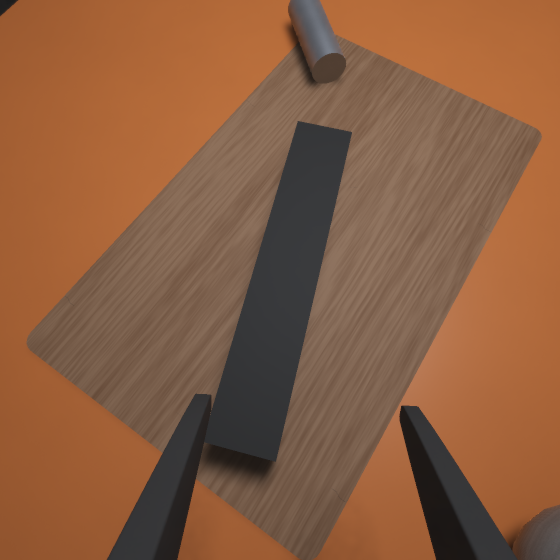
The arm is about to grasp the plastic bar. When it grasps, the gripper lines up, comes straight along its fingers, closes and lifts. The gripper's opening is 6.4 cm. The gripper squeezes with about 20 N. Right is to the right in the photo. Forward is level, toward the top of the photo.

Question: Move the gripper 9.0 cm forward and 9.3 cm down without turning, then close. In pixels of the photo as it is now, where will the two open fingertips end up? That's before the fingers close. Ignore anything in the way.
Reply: (240, 268) and (342, 273)

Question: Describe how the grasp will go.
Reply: It's held firmly, and lifts cleanly.
